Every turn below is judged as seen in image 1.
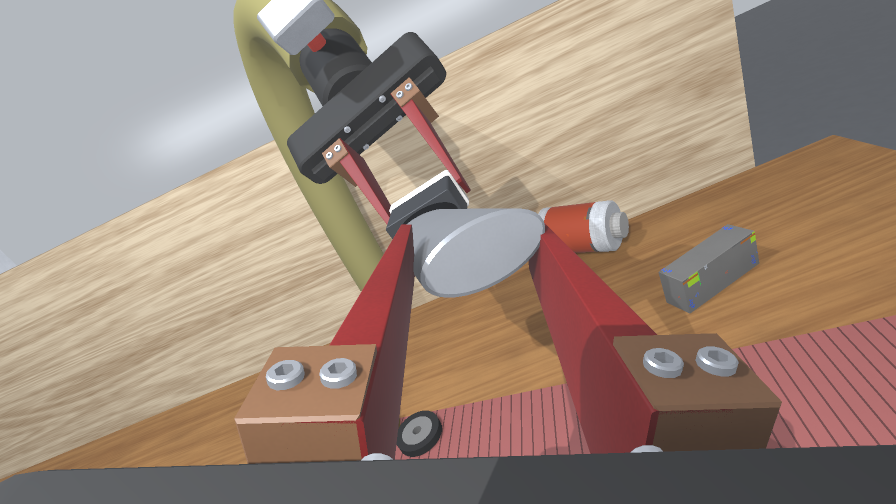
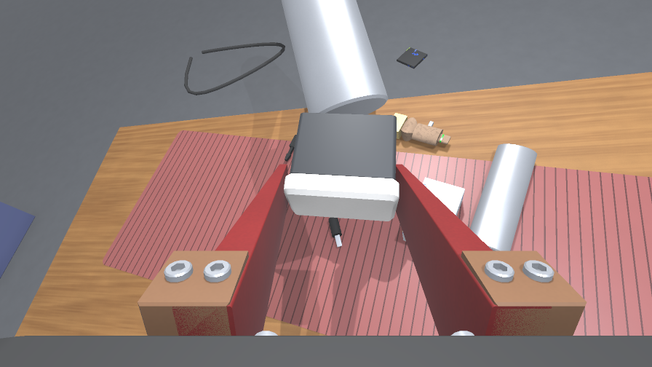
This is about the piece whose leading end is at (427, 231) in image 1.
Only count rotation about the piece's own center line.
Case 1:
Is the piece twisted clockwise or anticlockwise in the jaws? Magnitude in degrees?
Anticlockwise, 25 degrees

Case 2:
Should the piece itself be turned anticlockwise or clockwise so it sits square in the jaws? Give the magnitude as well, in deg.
Clockwise, 25 degrees

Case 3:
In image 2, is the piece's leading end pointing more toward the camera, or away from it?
Toward
